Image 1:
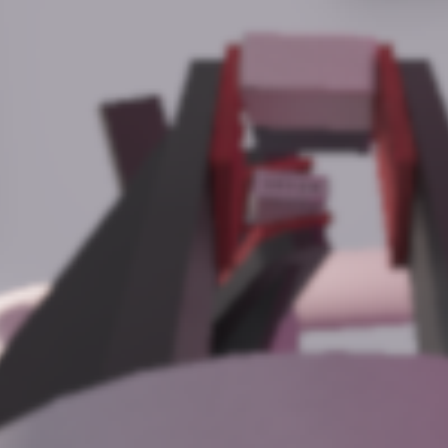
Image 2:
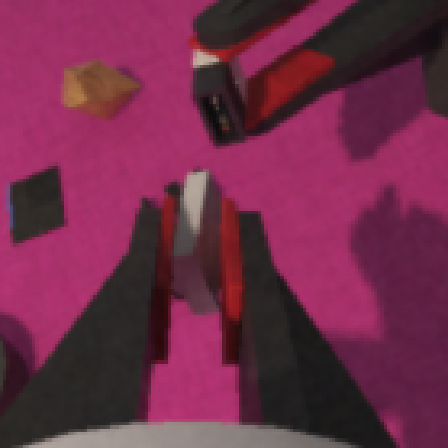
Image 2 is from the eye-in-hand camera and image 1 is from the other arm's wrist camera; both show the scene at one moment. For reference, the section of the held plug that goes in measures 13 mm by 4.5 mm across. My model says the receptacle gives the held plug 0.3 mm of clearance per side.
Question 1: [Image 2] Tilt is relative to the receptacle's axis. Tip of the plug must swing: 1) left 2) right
1
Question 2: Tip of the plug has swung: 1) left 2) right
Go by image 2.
2
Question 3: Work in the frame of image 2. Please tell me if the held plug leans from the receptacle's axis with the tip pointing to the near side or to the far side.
far side
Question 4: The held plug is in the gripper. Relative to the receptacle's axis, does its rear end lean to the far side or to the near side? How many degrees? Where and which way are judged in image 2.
4 degrees to the near side
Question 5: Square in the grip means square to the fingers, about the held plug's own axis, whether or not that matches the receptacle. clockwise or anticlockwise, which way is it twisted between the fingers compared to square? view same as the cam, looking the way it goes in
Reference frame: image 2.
anticlockwise
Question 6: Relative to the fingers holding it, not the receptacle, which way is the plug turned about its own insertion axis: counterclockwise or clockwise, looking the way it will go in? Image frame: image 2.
Counterclockwise
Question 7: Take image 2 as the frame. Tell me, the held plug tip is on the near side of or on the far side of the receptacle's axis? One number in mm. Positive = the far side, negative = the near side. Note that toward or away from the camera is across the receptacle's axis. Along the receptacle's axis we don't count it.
-4.6
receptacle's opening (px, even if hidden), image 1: (313, 127)
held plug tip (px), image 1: (291, 185)
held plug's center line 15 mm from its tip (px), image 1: (287, 204)
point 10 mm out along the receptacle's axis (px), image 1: (316, 149)
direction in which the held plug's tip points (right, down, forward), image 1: [-0.02, -0.33, -0.94]
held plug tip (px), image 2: (208, 197)
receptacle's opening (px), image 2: (219, 118)
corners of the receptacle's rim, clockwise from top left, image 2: (199, 98), (220, 92), (239, 138), (218, 142)
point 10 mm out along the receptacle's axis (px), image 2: (218, 147)
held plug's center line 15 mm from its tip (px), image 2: (199, 251)
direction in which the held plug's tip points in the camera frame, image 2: [0.18, -0.68, 0.71]
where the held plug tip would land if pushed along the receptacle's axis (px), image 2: (213, 102)
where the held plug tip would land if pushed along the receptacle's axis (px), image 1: (280, 126)
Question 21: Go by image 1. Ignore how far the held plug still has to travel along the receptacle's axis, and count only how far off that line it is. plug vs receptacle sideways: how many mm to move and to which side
4.8 mm, right
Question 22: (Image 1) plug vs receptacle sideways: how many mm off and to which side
4.8 mm, left
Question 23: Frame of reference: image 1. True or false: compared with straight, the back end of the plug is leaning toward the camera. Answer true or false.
false
